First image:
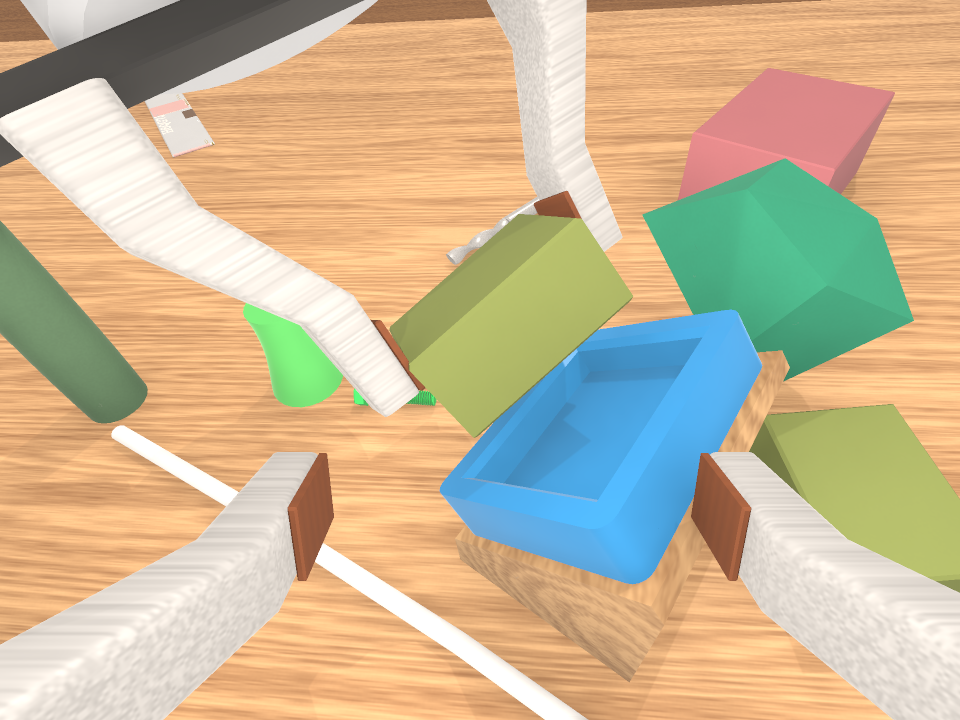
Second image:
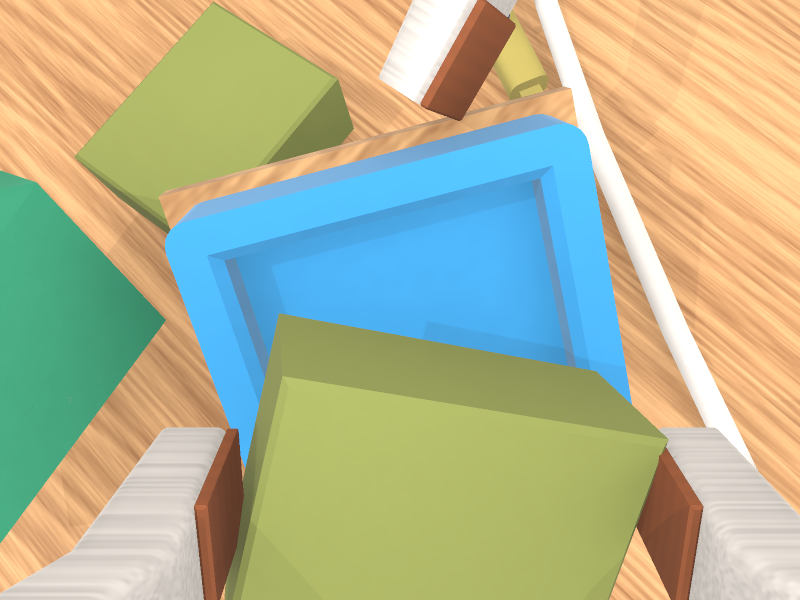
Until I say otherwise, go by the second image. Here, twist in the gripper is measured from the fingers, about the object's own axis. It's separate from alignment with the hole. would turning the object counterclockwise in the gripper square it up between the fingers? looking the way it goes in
yes
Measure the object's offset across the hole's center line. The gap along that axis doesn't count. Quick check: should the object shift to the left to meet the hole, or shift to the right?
It should shift to the right.
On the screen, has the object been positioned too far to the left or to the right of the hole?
It has been positioned too far to the left.
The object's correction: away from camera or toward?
Toward the camera.
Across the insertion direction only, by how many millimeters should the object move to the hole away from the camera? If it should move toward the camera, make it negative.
-12 mm
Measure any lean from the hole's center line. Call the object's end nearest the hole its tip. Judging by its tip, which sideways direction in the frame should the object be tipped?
Right
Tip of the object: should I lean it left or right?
Right.
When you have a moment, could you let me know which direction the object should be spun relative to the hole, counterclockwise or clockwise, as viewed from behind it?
Counterclockwise
